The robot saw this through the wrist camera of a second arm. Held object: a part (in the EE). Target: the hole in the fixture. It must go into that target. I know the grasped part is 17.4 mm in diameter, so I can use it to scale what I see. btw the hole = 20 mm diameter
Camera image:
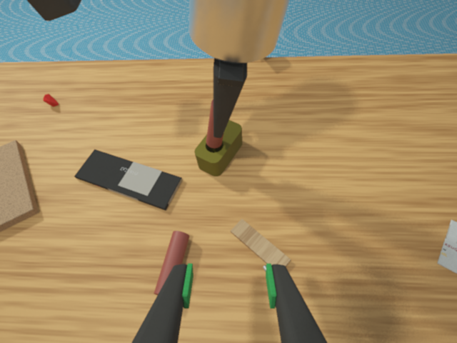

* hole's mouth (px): (214, 145)
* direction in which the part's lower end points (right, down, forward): [-0.15, 0.52, 0.84]
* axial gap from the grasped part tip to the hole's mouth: 3.5 mm
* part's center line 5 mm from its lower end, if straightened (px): (213, 138)
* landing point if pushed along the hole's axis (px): (214, 143)
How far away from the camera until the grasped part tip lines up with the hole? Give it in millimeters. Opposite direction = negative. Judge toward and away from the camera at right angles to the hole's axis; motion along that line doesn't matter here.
-2.4
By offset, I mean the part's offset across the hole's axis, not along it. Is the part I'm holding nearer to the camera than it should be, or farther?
It's farther than it should be.
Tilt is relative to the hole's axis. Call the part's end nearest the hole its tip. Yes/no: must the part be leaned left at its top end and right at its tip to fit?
yes
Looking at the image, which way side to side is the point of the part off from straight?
Left
